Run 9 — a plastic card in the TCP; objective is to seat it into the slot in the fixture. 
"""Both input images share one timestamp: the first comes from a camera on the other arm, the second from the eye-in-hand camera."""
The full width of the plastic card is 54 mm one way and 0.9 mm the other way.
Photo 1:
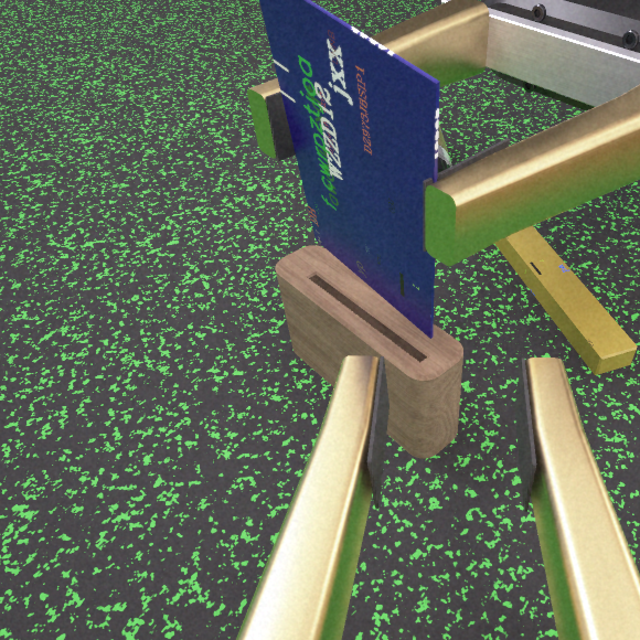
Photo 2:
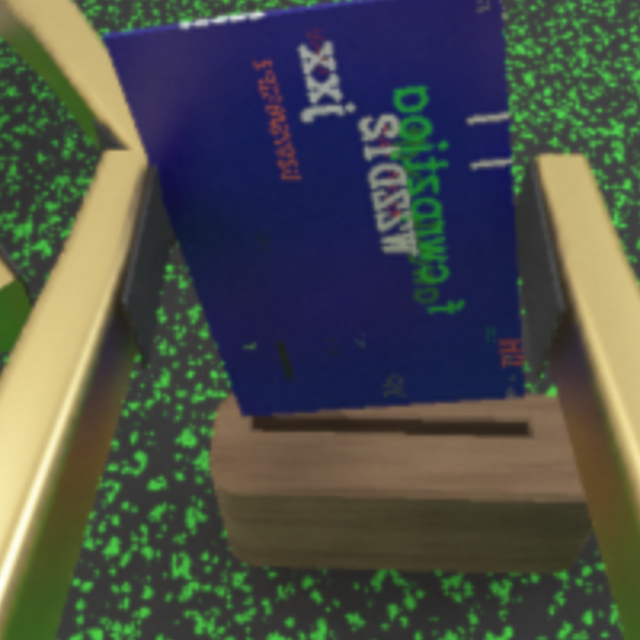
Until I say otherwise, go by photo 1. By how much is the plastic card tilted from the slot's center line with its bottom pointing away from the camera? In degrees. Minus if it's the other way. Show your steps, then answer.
Bottom at (371, 286)
50 mm back along its center line: (355, 163)
If it were straight, that would be at (359, 136)
The difference has a component of 22.2 px toward the camera
At about 1.93 px/mm, that's 22.2 / 1.93 = 11.5 mm
Its top leans asin(11.5 / 50) = 13° that way, so its bottom points away from the camera
Answer: 13

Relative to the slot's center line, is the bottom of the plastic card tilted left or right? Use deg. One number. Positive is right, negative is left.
2

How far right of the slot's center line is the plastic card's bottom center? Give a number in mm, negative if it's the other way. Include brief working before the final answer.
Bottom at (371, 286), slot at (364, 313)
Gap along the axis ≈ 12.0 mm
Pushed straight in, it lands at (373, 314)
Its miss has a component of 9.2 px right
Scale that way ≈ 3.05 px/mm
Offset = 9.2 / 3.05 = 3.0 mm
Answer: 3.0
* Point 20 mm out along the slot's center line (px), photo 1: (359, 265)
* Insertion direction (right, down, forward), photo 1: [-0.01, 0.71, 0.70]
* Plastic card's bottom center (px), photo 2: (380, 406)
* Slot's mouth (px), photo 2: (389, 425)
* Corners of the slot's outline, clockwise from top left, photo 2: (251, 414), (529, 420), (531, 435), (250, 429)
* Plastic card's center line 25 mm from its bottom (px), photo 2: (361, 317)
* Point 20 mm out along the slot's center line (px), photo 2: (394, 376)
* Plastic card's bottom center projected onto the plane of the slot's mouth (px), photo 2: (378, 434)

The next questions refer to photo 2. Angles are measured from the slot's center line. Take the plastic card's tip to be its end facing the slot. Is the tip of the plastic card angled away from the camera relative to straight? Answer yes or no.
no
